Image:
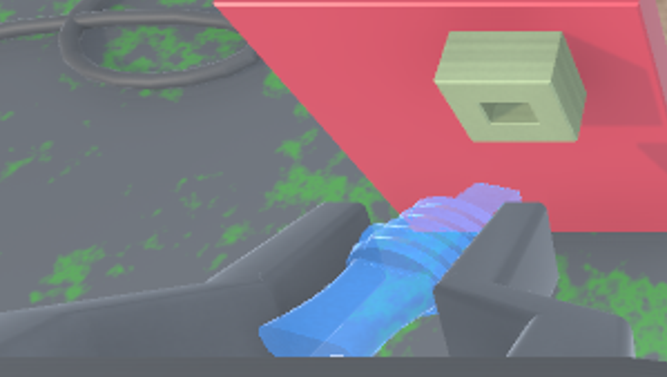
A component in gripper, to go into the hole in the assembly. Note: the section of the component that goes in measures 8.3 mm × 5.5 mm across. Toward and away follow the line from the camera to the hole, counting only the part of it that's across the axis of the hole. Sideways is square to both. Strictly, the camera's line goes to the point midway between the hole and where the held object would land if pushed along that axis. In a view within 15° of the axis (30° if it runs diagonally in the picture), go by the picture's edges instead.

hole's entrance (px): [508, 114]
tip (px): [501, 199]
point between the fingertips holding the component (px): [442, 243]
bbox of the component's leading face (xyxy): [478, 182, 523, 217]
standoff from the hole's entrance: 15 mm
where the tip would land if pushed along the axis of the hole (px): [518, 130]

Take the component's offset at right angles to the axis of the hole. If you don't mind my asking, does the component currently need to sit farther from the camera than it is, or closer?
closer

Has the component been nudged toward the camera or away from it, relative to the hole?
Away from it

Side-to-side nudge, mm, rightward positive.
-2 mm

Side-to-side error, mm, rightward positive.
2 mm

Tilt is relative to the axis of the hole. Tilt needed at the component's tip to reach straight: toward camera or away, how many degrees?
Toward, 19°

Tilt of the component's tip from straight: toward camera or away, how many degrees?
Away, 19°

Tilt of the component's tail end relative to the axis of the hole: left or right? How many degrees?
left, 26°
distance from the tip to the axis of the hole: 5 mm
